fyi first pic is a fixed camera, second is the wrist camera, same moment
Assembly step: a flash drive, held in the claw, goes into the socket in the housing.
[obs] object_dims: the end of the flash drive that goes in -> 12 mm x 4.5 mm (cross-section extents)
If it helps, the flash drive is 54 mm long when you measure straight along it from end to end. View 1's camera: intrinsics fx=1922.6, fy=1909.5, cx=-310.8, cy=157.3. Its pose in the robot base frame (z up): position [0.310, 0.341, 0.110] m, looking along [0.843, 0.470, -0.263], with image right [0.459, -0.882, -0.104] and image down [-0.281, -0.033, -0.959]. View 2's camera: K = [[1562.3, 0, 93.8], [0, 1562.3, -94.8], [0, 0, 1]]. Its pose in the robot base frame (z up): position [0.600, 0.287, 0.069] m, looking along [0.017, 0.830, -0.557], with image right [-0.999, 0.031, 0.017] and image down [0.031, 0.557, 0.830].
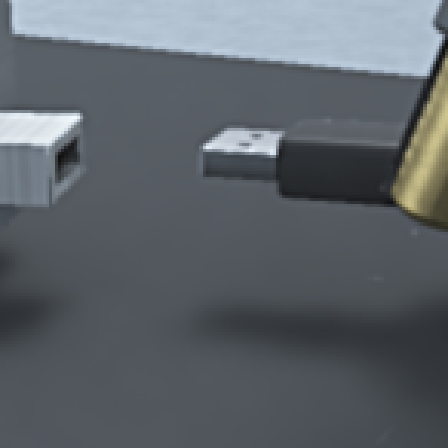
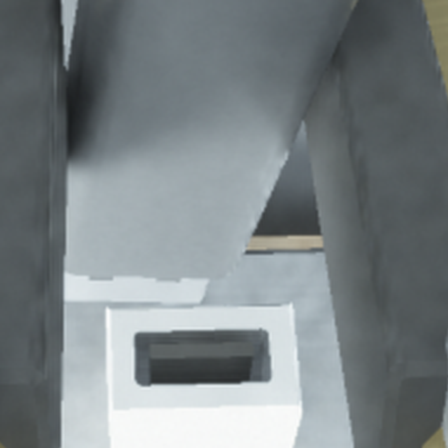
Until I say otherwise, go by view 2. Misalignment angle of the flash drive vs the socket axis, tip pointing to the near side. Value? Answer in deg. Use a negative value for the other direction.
0.7

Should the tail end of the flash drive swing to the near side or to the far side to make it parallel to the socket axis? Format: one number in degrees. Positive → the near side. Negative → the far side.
0.7

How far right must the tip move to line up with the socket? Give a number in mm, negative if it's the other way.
6.7

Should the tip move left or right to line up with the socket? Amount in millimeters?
6.7 mm right

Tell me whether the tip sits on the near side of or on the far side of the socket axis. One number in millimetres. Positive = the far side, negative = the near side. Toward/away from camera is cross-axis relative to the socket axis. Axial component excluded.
-0.5

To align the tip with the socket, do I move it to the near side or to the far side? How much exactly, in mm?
0.5 mm to the far side

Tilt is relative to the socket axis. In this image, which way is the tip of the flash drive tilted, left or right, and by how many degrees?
Left, 6.9 degrees

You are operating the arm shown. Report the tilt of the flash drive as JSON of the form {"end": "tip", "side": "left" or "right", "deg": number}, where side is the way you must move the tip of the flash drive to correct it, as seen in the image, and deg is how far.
{"end": "tip", "side": "right", "deg": 6.9}

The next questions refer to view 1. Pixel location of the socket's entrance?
(67, 159)

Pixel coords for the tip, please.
(214, 152)

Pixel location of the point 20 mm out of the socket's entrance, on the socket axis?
(194, 164)

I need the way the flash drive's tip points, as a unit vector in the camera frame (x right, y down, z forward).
[-0.82, -0.07, 0.57]

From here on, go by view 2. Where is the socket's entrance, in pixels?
(202, 357)

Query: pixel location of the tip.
(126, 275)

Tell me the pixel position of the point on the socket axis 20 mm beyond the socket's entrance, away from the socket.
(208, 279)

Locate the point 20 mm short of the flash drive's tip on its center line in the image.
(157, 172)

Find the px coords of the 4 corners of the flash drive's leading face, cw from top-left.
(53, 247), (198, 251), (201, 304), (52, 300)

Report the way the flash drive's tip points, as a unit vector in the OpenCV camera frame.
[-0.09, 0.56, 0.82]

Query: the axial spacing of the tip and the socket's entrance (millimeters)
21.5

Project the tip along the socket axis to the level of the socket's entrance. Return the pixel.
(130, 359)

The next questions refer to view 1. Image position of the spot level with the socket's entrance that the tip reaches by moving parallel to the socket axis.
(79, 147)

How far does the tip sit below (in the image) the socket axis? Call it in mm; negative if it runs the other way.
-2.0

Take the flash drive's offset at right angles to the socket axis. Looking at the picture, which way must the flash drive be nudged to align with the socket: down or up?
Down

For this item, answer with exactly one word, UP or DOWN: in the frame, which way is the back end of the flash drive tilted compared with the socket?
DOWN

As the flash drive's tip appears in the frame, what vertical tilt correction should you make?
Tip tilted down
